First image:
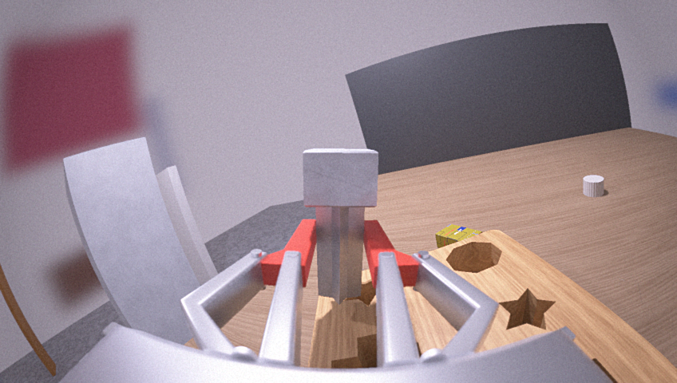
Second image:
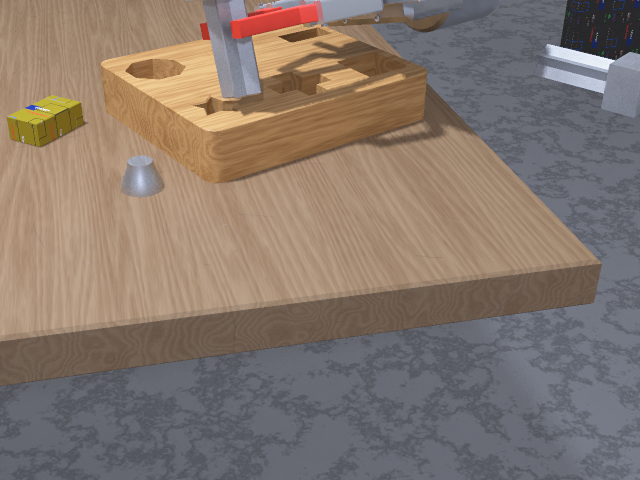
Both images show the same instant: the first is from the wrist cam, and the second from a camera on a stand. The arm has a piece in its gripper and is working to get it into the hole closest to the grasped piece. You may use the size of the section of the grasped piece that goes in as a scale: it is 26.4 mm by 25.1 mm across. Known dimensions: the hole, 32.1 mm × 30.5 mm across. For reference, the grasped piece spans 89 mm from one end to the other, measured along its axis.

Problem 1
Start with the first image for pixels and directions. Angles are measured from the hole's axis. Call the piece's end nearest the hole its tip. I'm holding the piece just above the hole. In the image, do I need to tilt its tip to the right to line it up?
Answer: Yes
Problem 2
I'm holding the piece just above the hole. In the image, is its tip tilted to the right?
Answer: No
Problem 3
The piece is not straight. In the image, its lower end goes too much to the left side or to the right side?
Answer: left
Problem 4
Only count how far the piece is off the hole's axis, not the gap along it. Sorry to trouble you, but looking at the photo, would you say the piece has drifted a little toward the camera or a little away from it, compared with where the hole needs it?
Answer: toward
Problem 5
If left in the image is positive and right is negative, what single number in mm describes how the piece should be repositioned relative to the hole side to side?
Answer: -17.3 mm
